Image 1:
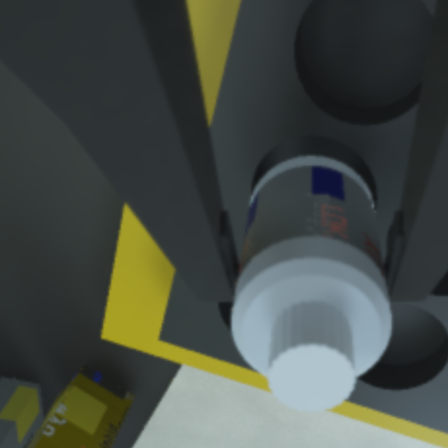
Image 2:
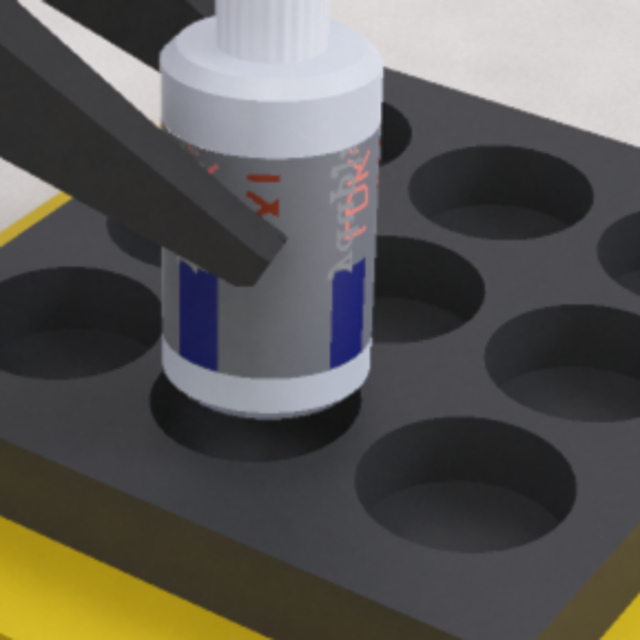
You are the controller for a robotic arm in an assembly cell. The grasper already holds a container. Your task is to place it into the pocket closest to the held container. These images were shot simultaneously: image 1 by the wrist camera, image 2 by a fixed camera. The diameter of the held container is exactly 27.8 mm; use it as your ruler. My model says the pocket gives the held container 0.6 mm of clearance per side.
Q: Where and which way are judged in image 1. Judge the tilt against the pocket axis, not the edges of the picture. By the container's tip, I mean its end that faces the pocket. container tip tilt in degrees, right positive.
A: -6.3
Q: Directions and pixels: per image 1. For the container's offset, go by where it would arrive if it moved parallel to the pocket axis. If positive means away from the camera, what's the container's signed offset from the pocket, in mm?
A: +1.5 mm
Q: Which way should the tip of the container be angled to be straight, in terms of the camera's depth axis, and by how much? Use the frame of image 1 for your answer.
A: Toward the camera, 2.0°
